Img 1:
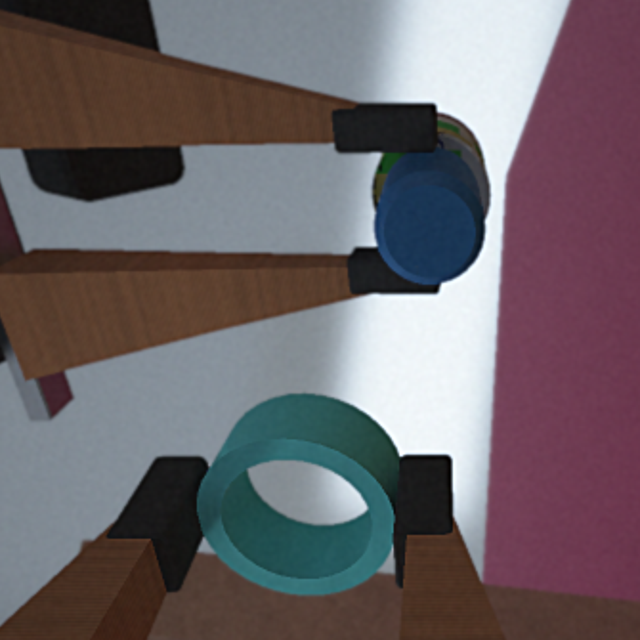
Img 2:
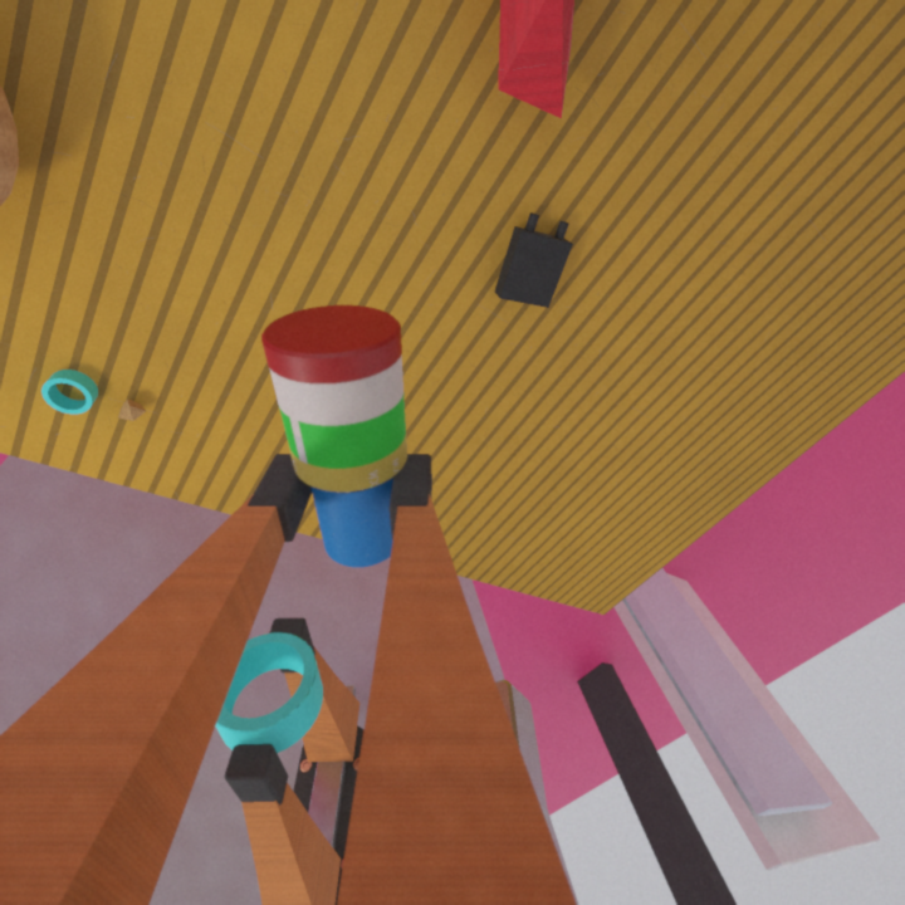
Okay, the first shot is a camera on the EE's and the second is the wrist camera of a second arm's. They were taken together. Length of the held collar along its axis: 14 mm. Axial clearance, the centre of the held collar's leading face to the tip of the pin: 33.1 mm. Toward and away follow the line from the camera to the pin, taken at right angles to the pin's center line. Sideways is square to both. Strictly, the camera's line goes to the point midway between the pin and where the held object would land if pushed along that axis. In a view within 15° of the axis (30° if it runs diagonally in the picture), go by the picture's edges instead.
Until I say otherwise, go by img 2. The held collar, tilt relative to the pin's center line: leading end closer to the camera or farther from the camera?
Farther

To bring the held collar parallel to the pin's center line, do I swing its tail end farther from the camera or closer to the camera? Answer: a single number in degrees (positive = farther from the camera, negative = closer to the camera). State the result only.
2

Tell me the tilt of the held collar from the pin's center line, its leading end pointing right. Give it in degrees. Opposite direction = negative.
1

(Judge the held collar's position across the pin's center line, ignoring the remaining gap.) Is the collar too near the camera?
Yes

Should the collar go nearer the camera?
No
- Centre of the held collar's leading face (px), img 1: x=315, y=471
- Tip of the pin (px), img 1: x=429, y=233
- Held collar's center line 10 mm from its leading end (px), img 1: x=302, y=508
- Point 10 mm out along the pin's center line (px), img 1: x=429, y=249
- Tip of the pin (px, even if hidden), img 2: x=364, y=542
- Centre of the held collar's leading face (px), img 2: x=262, y=677
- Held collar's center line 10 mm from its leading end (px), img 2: x=270, y=697
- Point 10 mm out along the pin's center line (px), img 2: x=368, y=567
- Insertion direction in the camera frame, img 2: [0.00, -0.80, -0.60]
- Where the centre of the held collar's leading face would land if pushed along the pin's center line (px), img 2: x=229, y=603
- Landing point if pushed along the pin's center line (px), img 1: x=339, y=380

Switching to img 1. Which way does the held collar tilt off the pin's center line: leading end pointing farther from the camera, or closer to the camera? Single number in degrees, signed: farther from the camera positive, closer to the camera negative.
-1
